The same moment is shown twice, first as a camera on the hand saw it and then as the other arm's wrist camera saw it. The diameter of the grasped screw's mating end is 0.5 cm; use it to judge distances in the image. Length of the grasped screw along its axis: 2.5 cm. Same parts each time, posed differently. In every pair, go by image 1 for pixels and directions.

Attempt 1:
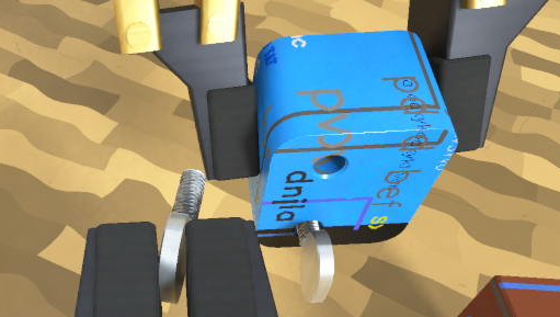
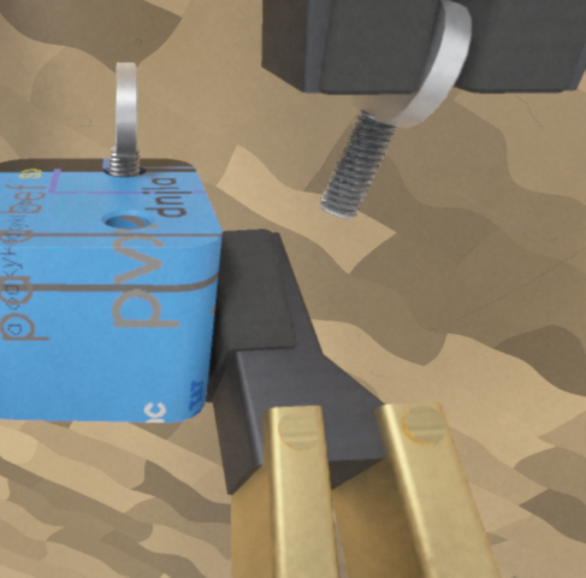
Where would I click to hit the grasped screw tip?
(194, 176)

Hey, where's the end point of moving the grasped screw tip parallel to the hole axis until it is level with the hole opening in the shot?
(193, 170)

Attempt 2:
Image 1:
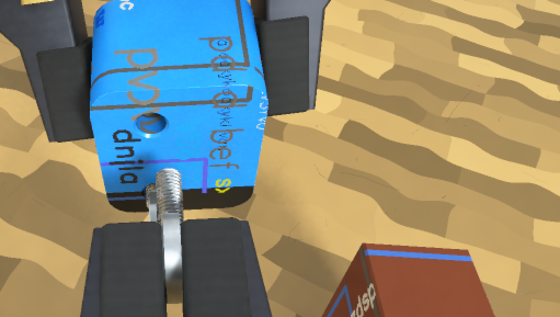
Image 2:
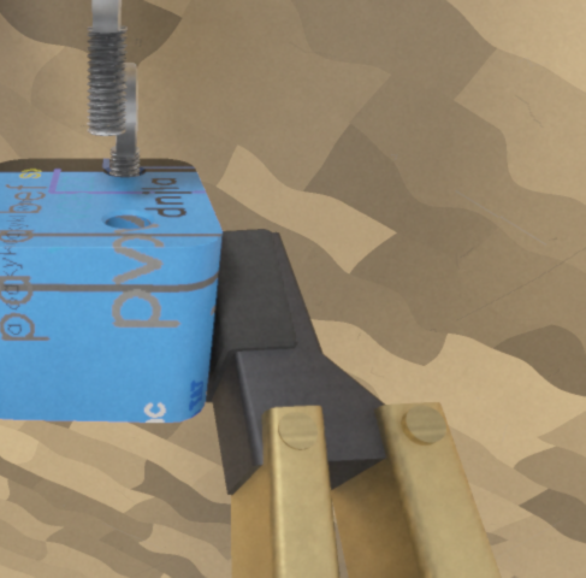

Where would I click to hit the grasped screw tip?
(168, 175)

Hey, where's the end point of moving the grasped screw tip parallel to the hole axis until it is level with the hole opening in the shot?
(166, 131)

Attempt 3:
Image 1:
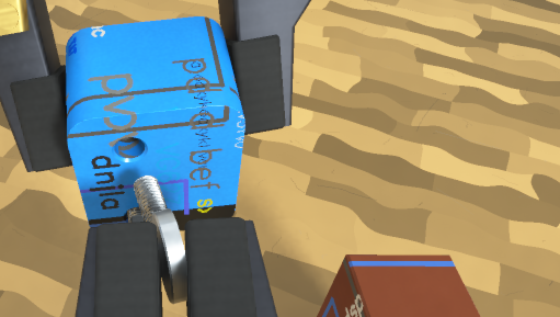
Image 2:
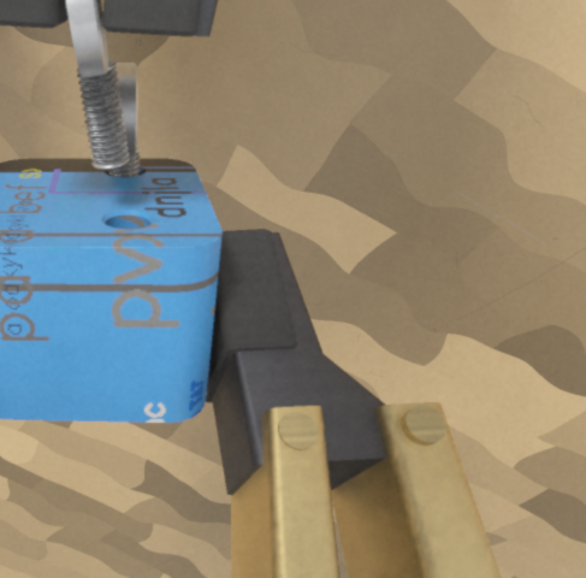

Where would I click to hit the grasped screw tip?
(145, 184)

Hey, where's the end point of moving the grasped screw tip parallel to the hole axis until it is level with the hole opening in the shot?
(142, 157)

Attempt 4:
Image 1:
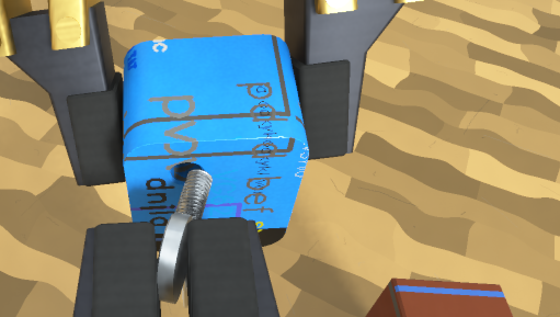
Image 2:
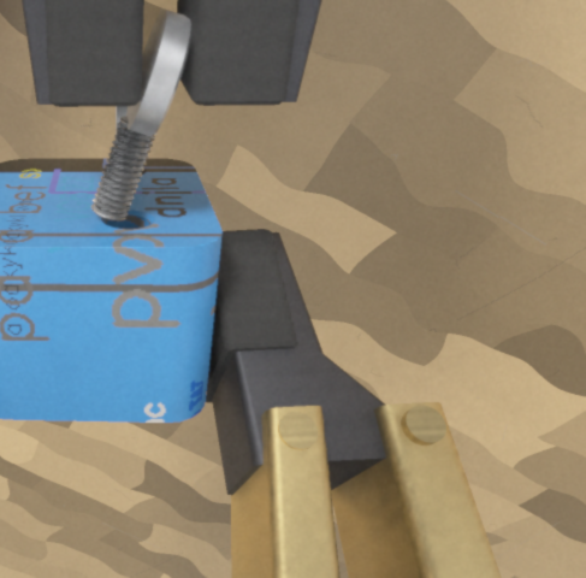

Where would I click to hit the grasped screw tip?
(200, 177)

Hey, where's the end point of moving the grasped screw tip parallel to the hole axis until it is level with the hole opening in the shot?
(199, 173)

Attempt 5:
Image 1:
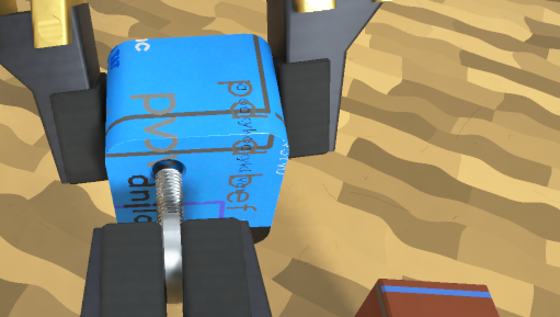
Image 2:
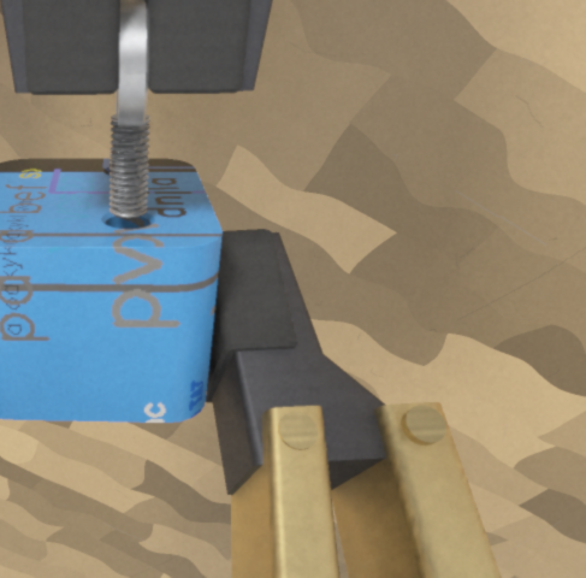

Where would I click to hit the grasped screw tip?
(168, 175)

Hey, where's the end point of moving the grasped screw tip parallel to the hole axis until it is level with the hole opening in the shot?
(168, 171)
